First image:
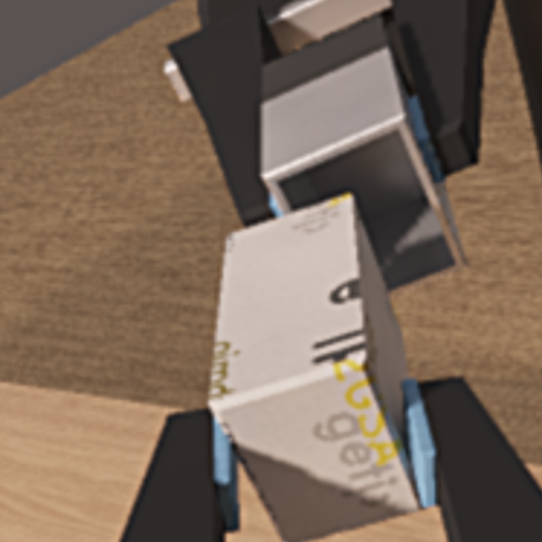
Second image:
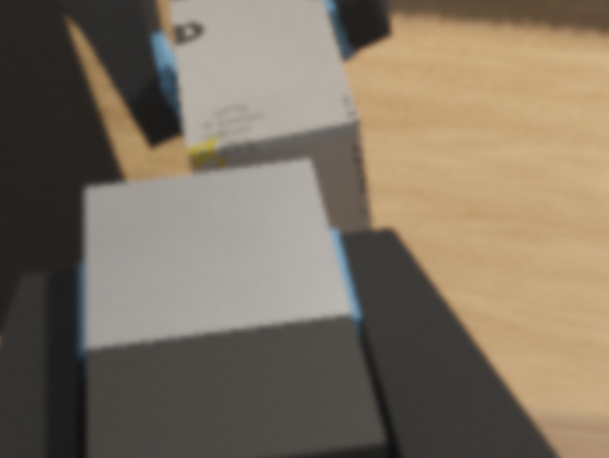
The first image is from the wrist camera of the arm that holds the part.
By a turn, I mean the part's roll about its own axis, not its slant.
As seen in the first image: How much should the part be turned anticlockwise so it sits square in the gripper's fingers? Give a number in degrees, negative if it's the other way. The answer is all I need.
-14.1

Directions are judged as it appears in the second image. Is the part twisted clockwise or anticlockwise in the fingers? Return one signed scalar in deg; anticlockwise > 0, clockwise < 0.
-14.1

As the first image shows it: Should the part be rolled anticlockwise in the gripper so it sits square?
No
